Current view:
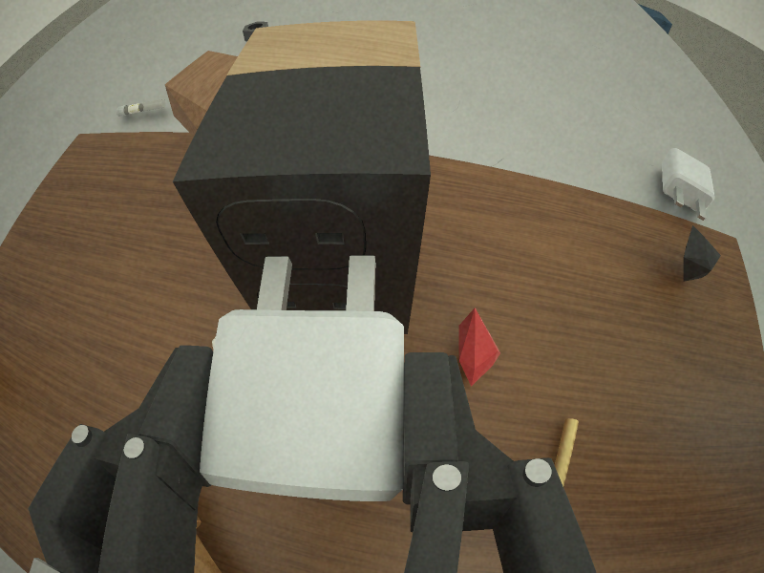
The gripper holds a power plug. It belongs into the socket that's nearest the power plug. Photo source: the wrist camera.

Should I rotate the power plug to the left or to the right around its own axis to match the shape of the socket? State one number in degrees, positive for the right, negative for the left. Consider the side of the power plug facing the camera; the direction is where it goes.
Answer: 2
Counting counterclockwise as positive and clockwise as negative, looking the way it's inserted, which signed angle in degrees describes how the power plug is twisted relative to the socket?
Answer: 2°
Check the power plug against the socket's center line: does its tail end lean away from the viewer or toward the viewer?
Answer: Away
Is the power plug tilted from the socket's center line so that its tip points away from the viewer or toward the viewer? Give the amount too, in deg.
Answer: Toward, 3 degrees
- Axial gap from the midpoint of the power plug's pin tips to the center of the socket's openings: 9.3 mm
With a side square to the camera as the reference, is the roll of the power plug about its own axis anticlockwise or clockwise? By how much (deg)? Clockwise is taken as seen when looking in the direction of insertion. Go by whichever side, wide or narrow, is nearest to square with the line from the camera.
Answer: Anticlockwise, 13 degrees
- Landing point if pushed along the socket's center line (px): x=323, y=229
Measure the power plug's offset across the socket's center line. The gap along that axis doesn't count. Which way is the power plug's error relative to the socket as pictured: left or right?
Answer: Right
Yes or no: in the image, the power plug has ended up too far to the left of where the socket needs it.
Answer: No
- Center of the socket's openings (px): x=291, y=238
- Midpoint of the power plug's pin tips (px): x=320, y=258
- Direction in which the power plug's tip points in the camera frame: [0.02, -0.90, 0.44]
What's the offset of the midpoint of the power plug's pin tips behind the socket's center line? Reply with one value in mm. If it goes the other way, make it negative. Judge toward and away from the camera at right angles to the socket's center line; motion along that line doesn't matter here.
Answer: -6.5
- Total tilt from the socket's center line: 3 degrees
